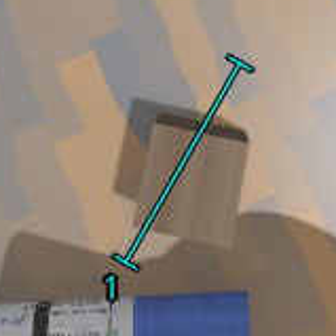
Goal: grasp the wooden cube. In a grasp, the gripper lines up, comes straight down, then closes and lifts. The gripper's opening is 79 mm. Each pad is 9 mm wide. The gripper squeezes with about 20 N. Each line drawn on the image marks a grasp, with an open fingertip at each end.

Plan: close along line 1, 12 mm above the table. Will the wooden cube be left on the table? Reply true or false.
false
